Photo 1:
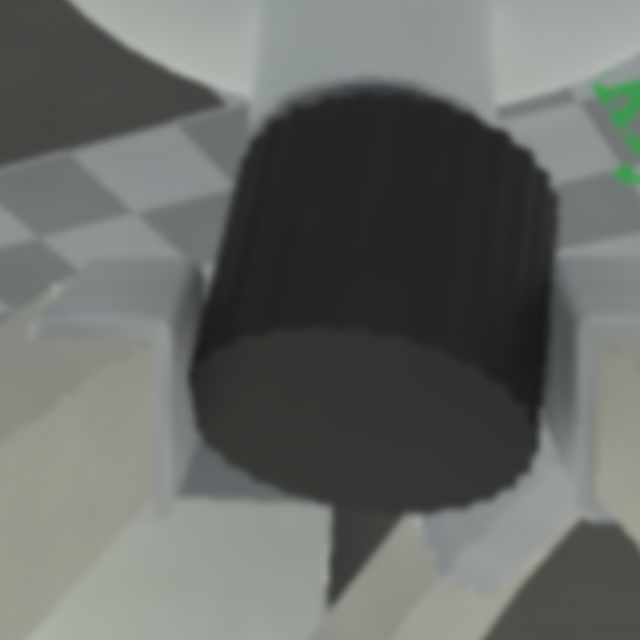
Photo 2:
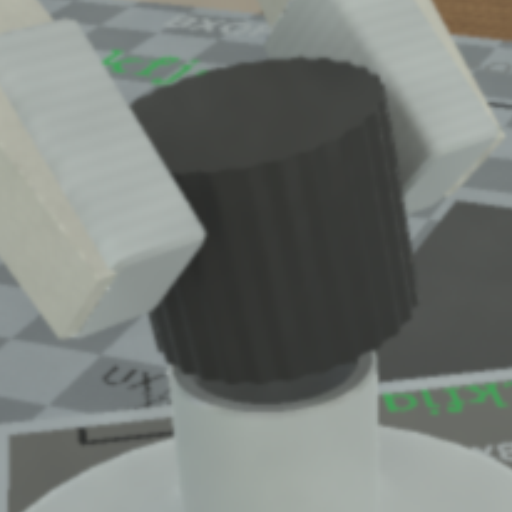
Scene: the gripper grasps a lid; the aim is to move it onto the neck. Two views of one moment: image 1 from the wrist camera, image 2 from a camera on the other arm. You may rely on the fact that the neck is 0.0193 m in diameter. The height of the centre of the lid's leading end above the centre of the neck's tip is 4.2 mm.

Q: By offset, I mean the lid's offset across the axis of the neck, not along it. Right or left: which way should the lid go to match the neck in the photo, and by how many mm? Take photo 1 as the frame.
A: Left, 2.1 mm

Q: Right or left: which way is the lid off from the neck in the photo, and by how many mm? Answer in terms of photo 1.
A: Right, 2.1 mm

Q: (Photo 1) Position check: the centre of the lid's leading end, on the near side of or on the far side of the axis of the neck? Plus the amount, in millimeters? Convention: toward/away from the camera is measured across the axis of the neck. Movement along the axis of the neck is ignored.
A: Near side, 0.1 mm

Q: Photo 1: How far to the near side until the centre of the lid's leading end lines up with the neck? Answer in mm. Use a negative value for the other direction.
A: -0.1

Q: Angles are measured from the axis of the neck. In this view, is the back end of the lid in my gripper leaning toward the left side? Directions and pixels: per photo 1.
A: Yes

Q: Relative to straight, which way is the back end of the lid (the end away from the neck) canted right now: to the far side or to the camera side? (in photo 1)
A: Camera side
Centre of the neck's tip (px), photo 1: [371, 154]
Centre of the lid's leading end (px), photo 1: [397, 200]
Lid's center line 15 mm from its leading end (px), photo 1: [369, 368]
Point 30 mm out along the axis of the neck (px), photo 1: [359, 526]
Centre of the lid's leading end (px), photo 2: [287, 312]
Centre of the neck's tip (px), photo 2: [272, 360]
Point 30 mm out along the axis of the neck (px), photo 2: [255, 44]
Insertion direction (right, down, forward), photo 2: [0.00, 0.86, 0.51]
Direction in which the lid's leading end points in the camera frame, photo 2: [0.14, 0.84, 0.52]
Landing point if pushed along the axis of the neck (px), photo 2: [289, 352]
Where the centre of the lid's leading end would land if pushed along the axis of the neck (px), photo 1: [398, 154]

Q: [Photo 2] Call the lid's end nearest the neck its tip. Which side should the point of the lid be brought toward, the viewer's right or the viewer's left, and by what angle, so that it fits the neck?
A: The viewer's left, 8°
